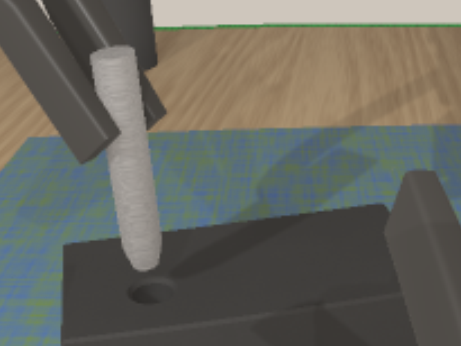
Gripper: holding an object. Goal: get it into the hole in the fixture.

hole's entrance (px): [152, 290]
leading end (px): [145, 263]
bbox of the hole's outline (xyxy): [131, 279, 173, 301]
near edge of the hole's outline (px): [153, 301]
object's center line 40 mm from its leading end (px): [116, 77]
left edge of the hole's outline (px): [131, 292]
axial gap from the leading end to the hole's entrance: 6.3 mm
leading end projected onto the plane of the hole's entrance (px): [148, 289]
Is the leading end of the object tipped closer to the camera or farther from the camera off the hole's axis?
farther
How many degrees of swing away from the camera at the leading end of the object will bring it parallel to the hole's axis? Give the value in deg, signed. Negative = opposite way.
-2
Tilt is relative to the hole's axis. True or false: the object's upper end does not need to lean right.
false
